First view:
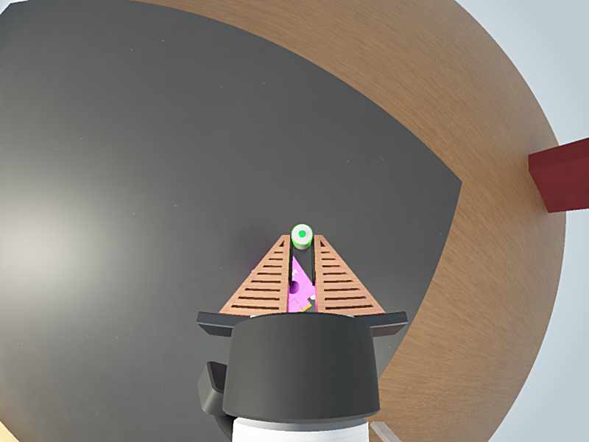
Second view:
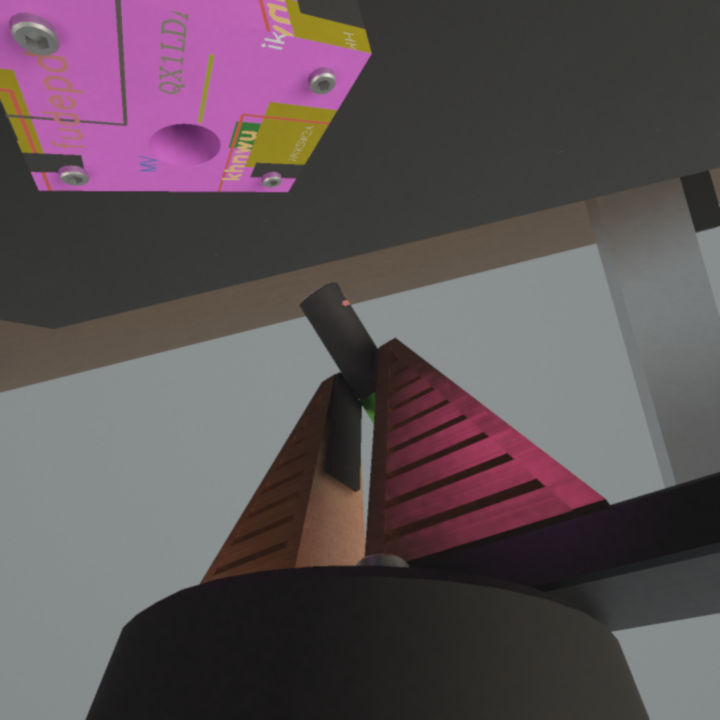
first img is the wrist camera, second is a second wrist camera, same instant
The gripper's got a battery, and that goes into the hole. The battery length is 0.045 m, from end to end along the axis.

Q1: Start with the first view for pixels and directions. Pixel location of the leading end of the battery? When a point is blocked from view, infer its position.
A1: [302, 246]
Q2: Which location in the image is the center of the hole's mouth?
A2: [292, 287]
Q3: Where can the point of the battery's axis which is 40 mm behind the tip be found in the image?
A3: [302, 235]
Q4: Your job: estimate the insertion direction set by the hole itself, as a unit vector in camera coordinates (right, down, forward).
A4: [-0.21, 0.06, 0.98]
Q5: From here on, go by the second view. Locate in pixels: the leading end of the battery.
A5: [317, 293]
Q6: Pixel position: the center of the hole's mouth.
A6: [186, 146]
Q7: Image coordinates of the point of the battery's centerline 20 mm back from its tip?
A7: [362, 364]
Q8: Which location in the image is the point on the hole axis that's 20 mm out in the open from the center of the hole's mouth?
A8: [215, 264]
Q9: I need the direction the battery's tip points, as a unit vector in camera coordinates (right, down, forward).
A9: [-0.53, -0.85, -0.04]
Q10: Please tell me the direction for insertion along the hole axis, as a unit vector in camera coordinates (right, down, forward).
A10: [-0.25, -0.97, 0.03]
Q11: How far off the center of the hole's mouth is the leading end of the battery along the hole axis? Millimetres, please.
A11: 22 mm
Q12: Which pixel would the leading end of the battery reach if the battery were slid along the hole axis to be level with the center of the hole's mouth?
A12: [294, 204]
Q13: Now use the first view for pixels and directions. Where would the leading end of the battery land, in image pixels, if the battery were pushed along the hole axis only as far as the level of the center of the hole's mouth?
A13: [295, 245]
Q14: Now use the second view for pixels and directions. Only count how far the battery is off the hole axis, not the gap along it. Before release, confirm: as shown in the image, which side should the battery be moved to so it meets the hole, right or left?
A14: Left
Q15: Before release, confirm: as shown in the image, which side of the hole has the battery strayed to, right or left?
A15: Right
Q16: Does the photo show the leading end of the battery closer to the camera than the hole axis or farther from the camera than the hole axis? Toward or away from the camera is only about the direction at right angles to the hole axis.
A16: Farther
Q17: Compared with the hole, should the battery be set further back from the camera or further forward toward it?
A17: Further forward
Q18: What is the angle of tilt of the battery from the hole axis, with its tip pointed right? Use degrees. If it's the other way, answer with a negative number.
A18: -17.7
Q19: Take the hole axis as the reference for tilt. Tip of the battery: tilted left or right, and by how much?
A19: Left by 17.7°
